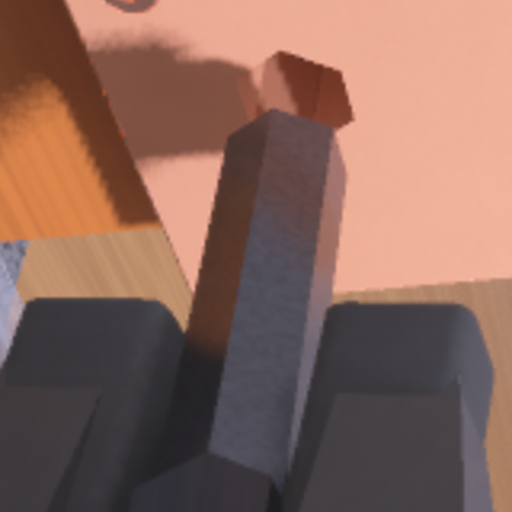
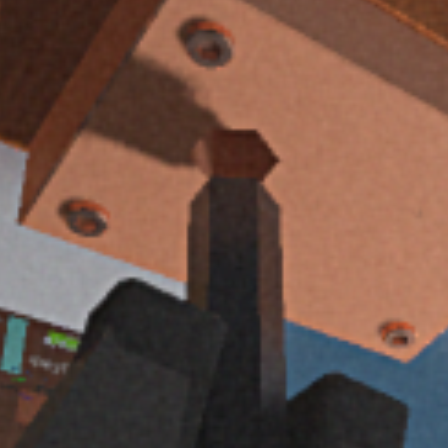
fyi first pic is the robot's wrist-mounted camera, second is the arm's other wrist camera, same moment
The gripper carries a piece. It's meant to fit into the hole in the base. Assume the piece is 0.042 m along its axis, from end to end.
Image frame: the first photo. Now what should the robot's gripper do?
It's lined up and straight, so push it straight in.
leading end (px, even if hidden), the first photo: (289, 151)
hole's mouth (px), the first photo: (295, 100)
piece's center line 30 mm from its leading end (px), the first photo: (237, 457)
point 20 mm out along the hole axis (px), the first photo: (265, 276)
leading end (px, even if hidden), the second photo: (235, 201)
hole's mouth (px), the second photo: (234, 158)
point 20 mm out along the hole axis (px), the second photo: (234, 303)
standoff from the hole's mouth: 6 mm
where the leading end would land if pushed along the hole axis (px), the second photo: (235, 159)
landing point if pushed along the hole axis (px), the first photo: (297, 101)
